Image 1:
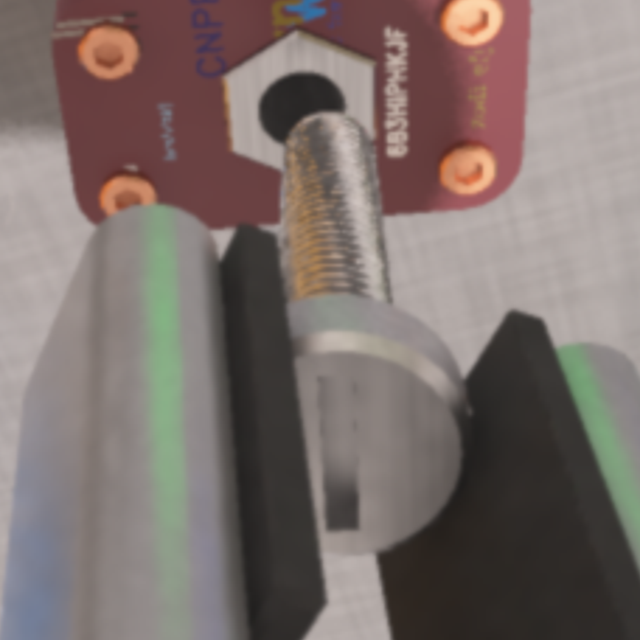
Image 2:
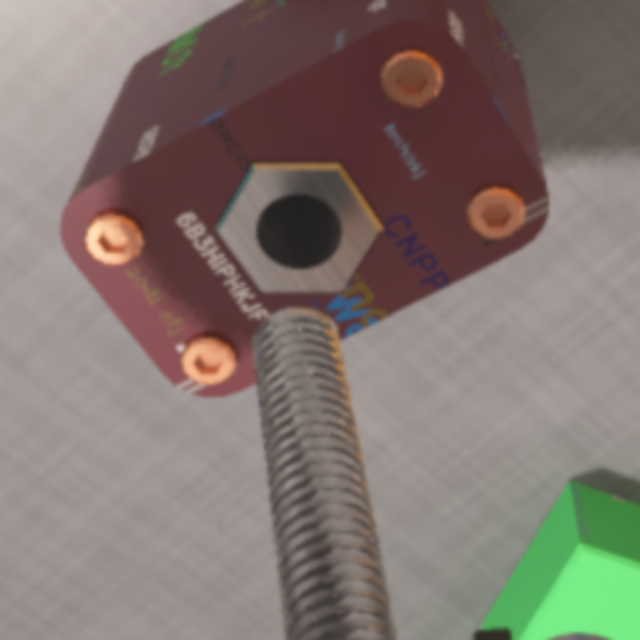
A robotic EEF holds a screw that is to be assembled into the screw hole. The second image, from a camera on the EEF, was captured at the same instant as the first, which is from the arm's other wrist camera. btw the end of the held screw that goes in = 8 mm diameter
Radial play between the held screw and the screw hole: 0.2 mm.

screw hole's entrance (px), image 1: (301, 110)
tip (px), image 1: (328, 153)
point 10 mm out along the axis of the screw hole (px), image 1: (310, 165)
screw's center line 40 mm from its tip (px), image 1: (336, 379)
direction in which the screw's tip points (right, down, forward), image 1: [0.12, -0.43, 0.89]
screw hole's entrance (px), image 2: (298, 232)
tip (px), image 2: (295, 338)
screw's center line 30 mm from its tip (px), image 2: (336, 605)
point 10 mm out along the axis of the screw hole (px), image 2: (291, 284)
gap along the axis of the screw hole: 13.4 mm
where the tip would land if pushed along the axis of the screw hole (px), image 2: (304, 264)
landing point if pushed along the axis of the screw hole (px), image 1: (315, 78)
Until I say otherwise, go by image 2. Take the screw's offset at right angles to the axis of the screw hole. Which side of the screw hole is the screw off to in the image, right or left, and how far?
Right, 0.9 mm
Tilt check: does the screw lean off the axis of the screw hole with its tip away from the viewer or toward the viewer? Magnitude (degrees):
toward, 6.4°
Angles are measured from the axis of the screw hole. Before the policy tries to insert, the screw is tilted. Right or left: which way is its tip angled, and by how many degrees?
Left, 10.2 degrees
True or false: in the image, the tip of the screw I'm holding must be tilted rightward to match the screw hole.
True
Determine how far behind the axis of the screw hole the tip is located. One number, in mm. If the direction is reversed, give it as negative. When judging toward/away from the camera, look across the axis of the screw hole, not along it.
3.5
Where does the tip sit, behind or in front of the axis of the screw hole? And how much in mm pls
behind, 3.5 mm
